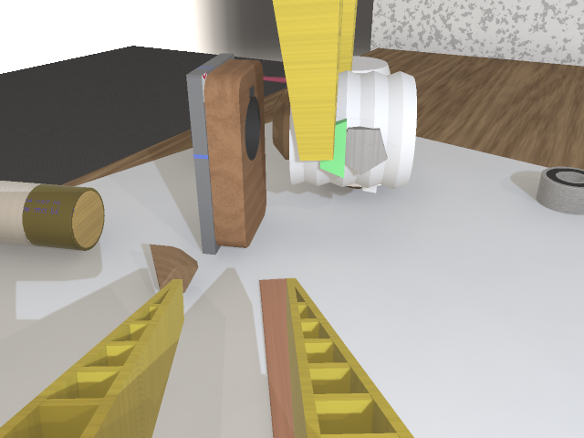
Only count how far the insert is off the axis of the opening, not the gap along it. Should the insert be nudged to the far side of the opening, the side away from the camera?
No

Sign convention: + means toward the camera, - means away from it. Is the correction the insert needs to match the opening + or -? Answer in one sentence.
The correction is +.

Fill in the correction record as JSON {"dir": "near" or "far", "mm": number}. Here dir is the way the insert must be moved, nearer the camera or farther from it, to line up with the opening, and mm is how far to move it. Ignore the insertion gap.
{"dir": "near", "mm": 4.5}

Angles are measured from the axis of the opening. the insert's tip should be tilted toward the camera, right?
no

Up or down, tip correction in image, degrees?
Up 1.6°

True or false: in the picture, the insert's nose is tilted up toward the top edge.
False

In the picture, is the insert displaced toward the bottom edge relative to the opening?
No

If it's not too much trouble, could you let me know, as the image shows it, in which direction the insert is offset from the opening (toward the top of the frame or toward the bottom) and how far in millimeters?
Toward the top of the frame, 0.9 mm

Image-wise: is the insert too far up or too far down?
Too far up
